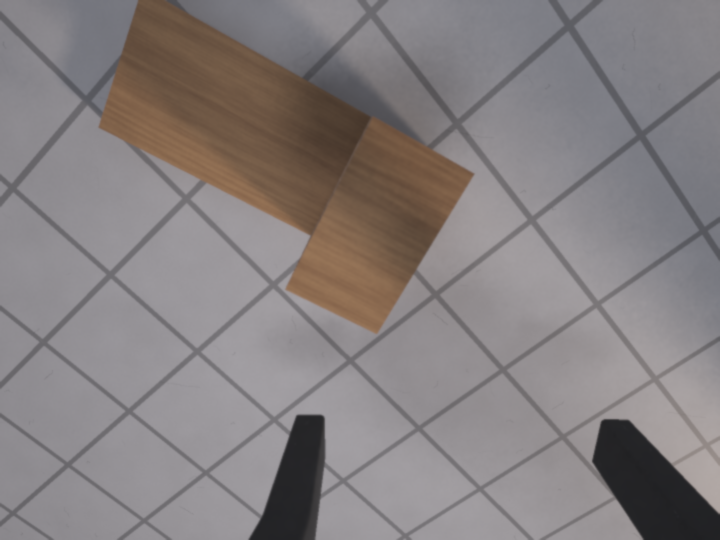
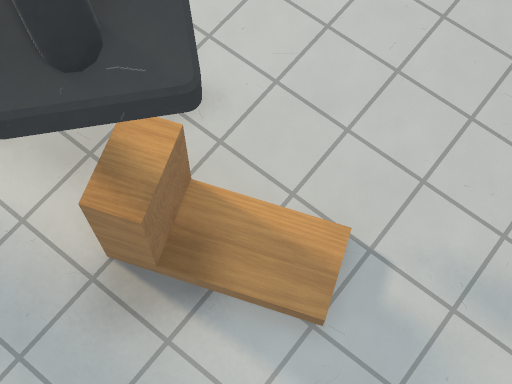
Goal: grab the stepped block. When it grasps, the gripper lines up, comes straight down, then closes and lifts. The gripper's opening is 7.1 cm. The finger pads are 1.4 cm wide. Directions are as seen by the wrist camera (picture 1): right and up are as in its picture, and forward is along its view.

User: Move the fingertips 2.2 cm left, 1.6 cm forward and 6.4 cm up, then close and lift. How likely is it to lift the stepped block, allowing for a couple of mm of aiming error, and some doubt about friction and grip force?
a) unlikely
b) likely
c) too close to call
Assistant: b

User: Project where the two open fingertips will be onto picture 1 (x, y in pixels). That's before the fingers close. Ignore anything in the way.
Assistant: (257, 204) and (494, 207)
